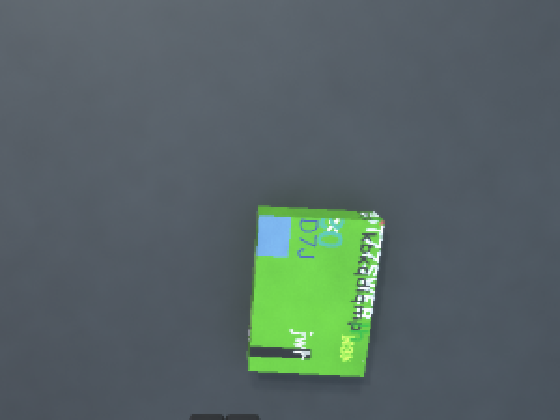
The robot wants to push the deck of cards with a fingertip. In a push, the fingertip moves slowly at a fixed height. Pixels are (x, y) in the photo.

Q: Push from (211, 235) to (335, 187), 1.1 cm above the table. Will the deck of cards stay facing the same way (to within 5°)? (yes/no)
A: no
